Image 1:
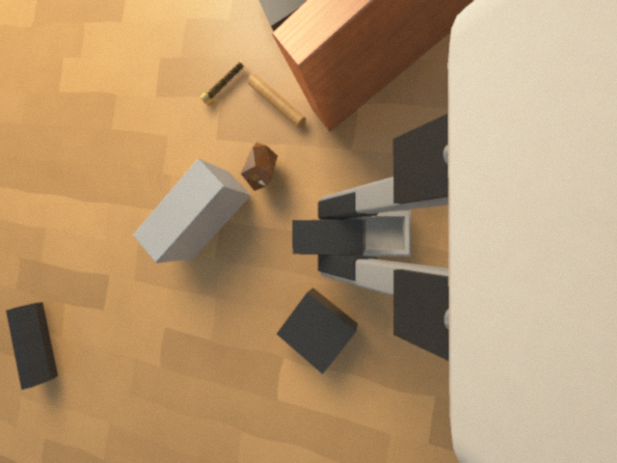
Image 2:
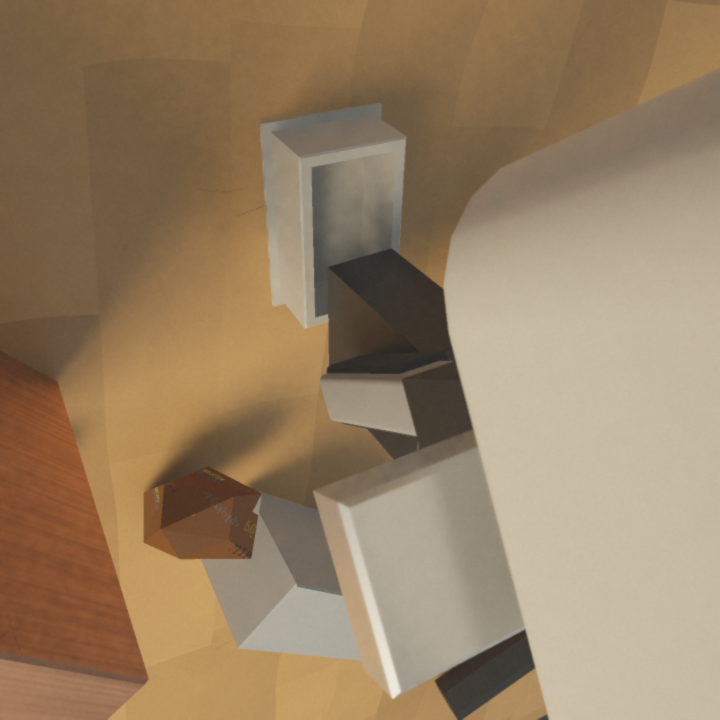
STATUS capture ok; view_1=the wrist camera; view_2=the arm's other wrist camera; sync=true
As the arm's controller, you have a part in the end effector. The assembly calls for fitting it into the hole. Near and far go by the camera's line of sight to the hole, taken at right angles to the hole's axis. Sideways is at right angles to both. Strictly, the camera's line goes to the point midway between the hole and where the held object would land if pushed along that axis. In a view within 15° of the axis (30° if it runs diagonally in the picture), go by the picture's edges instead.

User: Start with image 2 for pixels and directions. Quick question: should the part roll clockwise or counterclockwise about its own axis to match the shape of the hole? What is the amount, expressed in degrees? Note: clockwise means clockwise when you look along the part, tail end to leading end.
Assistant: 0.0°
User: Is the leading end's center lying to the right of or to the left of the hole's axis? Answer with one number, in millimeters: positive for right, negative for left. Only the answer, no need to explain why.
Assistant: -12.1
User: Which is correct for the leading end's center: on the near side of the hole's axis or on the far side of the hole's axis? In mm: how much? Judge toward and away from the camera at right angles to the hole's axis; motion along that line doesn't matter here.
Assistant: far side, 16.5 mm
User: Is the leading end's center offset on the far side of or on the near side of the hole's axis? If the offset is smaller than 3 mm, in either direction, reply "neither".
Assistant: far side
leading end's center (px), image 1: (336, 233)
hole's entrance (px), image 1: (372, 233)
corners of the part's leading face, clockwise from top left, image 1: (309, 219), (365, 219), (365, 247), (309, 247)
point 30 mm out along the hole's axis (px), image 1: (370, 232)
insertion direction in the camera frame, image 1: [0.23, 0.02, 0.97]
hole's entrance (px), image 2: (353, 238)
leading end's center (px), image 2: (358, 319)
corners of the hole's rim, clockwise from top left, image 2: (311, 167), (396, 150), (388, 297), (314, 317)
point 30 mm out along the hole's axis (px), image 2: (424, 306)
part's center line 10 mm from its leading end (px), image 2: (381, 340)
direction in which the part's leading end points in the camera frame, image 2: [-0.52, -0.54, 0.67]
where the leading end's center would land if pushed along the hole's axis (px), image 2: (353, 313)
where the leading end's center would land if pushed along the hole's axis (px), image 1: (337, 233)
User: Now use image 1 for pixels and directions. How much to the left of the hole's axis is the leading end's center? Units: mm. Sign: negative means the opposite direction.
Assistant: 20.5
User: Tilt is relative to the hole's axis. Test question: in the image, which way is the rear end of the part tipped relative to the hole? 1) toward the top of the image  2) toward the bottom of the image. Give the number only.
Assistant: 2
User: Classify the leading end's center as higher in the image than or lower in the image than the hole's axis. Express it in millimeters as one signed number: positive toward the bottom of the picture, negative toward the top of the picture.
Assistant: 0.2
